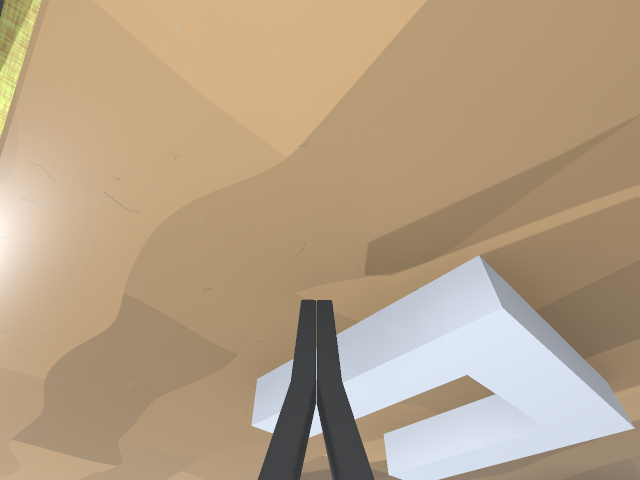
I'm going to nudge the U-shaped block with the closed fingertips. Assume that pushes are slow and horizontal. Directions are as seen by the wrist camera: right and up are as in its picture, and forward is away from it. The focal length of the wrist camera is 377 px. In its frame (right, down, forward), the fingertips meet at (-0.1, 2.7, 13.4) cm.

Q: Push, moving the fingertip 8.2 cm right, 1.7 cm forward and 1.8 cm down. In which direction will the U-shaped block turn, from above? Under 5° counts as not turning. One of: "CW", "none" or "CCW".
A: CW

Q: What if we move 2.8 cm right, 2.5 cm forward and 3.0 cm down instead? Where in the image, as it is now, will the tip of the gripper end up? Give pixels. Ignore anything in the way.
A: (382, 375)

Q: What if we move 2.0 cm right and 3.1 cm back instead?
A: (387, 336)

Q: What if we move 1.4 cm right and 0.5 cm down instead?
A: (357, 328)
